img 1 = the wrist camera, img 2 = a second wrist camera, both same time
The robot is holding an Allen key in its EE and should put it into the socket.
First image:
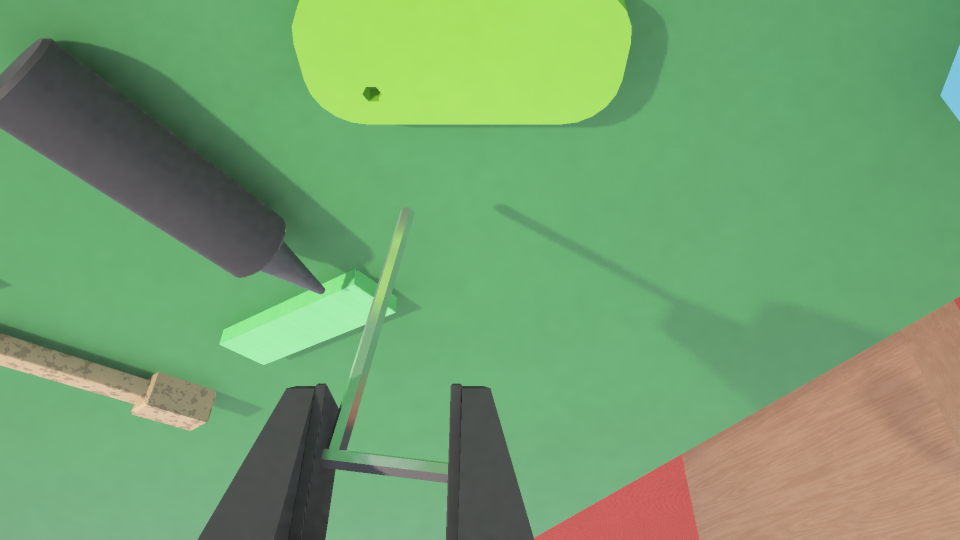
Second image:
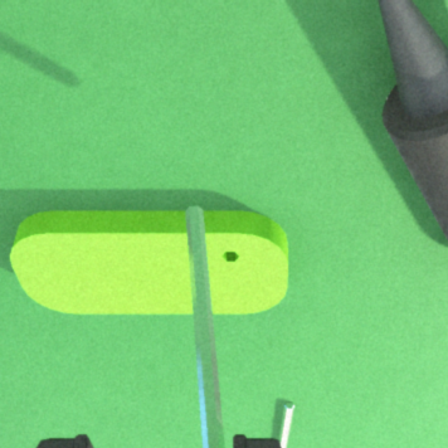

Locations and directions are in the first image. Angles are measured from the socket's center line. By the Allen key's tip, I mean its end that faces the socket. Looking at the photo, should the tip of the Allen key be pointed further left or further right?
It should be pointed further left.

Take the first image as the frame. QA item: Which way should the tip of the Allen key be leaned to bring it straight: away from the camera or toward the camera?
The tip should be leaned 4° toward the camera.

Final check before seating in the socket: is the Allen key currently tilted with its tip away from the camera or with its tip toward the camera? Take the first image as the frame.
It is tilted with its tip 4° away from the camera.

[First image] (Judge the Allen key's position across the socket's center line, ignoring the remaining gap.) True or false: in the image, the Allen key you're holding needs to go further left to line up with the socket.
True

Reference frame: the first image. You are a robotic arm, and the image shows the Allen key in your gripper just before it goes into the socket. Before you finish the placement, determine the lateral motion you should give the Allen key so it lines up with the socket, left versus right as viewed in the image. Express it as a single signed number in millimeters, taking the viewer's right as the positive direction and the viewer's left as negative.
-10.1 mm

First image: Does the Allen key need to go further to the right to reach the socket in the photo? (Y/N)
N

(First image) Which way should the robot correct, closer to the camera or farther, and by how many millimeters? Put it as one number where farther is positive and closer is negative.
-21.7 mm
